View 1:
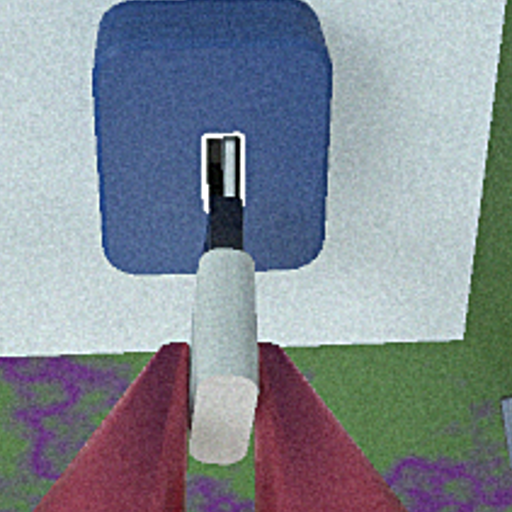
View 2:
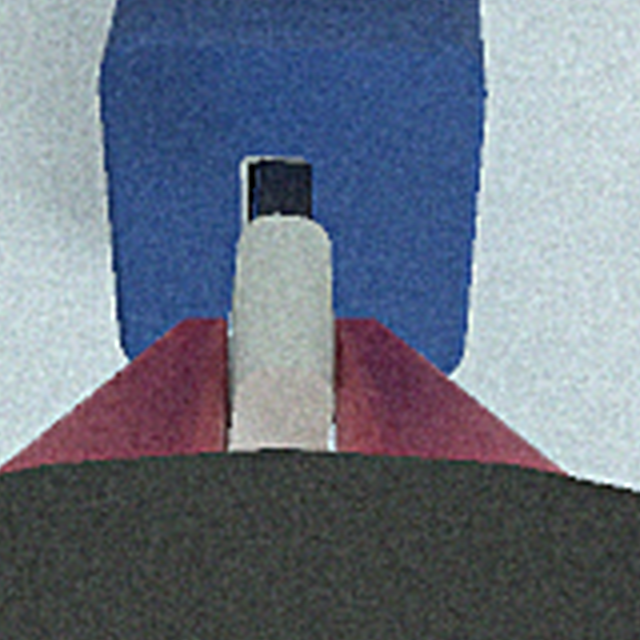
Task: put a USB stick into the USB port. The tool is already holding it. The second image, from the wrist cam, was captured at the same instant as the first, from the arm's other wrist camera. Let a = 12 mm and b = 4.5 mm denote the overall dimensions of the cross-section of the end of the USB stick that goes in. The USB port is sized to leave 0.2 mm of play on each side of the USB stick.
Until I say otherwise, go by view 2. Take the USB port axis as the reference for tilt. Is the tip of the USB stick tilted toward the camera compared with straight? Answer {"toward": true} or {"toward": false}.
{"toward": false}
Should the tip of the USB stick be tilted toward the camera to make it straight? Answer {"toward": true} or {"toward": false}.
{"toward": true}
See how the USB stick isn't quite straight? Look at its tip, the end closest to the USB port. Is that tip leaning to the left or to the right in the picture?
Left
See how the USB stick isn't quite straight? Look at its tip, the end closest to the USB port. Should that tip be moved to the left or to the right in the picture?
Right
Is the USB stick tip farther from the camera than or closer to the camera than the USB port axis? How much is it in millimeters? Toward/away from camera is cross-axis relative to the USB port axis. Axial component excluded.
Closer, 5 mm
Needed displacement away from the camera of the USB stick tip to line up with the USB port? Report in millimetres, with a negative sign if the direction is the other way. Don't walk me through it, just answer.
5
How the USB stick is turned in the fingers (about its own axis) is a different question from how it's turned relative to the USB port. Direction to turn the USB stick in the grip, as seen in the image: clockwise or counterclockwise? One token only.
counterclockwise
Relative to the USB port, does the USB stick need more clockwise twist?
No.
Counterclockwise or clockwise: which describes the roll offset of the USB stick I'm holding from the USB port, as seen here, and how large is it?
Clockwise, 6.2°.
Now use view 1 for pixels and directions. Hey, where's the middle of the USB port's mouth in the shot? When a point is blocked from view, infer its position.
[223, 173]
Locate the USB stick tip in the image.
[222, 227]
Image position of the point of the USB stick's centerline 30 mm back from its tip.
[222, 406]
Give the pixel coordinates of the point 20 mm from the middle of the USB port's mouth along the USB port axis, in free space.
[232, 262]
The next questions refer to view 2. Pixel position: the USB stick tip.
[277, 220]
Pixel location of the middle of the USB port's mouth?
[275, 218]
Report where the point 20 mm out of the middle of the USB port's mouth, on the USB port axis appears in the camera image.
[262, 365]
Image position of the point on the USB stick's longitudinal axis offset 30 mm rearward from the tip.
[277, 439]
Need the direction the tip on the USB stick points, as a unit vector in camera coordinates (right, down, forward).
[0.00, -0.55, 0.84]
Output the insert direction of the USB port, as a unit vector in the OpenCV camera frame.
[0.05, -0.62, 0.78]
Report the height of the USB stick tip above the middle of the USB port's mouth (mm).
7 mm
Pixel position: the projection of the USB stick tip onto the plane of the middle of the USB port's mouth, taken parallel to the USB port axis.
[281, 176]
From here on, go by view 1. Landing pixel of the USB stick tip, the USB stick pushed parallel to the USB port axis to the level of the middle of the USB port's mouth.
[220, 200]
